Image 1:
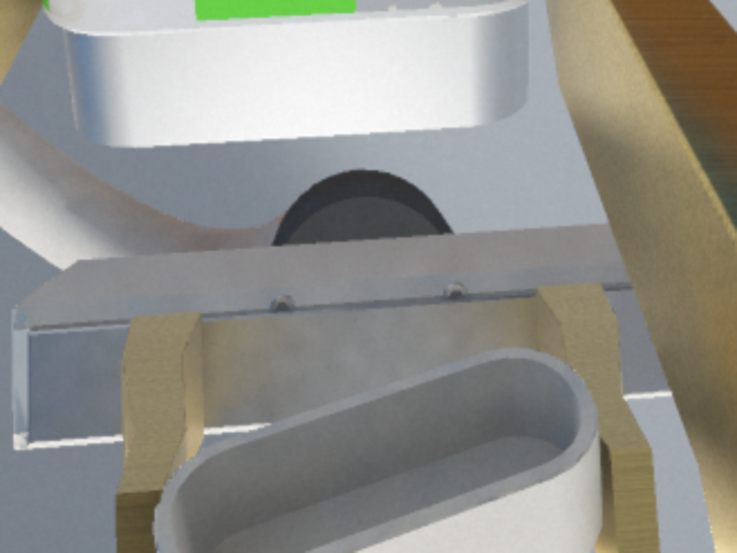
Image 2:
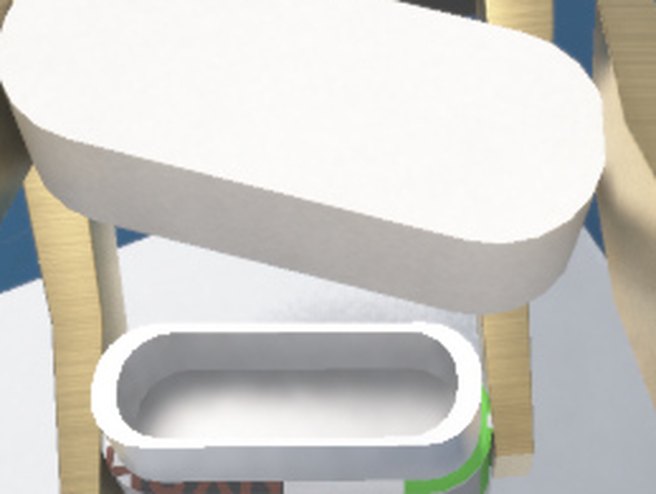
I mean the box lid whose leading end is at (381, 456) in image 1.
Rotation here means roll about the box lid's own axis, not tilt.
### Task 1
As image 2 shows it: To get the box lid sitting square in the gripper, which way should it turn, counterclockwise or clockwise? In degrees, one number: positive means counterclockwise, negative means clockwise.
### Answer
+14
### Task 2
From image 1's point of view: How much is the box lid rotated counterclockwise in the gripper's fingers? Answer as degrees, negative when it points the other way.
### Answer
+14
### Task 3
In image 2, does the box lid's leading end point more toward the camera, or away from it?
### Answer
Away
